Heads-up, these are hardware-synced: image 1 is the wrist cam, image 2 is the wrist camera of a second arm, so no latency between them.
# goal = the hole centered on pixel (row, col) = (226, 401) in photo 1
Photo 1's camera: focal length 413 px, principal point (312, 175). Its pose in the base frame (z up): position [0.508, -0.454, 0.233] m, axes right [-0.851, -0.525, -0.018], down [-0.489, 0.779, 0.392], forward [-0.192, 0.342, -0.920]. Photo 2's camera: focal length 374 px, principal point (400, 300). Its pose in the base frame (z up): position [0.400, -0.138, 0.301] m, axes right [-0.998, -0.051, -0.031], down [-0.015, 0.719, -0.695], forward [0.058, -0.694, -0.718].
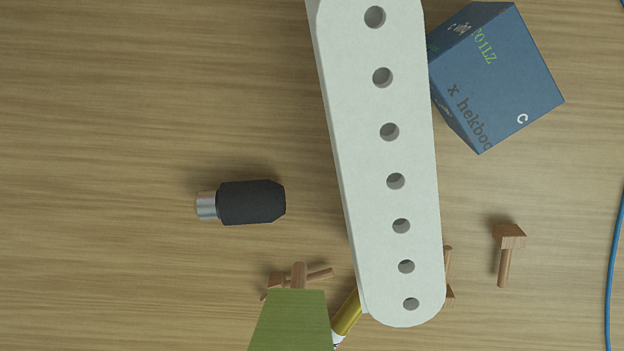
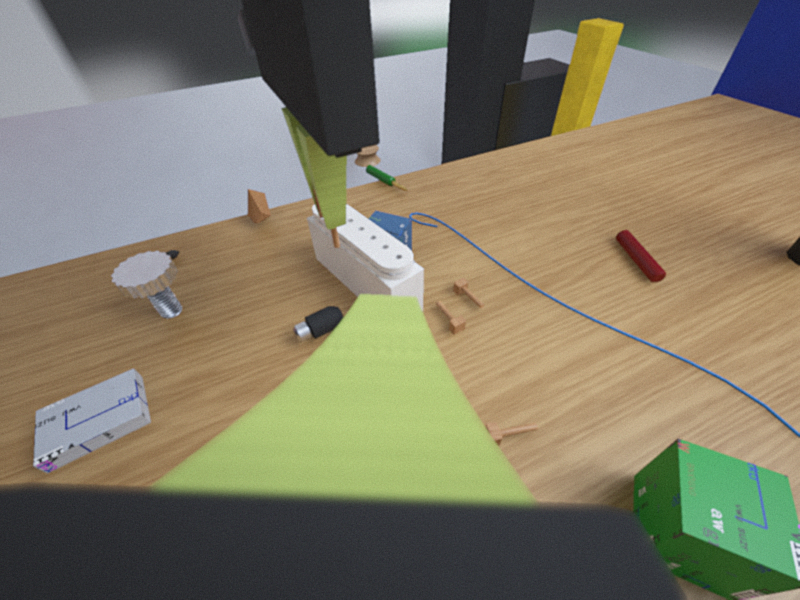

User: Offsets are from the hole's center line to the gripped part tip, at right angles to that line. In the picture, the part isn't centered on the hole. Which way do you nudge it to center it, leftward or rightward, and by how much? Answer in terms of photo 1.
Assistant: Rightward, 37 mm
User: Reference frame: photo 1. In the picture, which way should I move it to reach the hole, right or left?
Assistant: right
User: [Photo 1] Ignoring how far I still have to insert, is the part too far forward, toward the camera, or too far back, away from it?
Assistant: It's too far back.
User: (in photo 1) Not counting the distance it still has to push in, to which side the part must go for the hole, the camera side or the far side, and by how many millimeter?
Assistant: To the camera side, 5 mm.
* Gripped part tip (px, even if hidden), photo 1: (299, 266)
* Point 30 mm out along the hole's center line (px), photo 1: (419, 277)
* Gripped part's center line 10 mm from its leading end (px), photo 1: (298, 285)
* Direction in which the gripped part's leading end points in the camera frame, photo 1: [0.02, -0.39, 0.92]
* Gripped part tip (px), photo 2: (337, 246)
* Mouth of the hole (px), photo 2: (372, 237)
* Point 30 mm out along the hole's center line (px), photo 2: (369, 207)
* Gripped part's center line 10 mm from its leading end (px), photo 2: (335, 236)
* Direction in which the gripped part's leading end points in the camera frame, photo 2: [0.03, 0.70, 0.72]
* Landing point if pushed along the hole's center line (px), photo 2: (339, 257)
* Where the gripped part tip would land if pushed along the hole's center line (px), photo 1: (300, 248)
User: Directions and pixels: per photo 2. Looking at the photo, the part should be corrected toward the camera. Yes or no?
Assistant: No
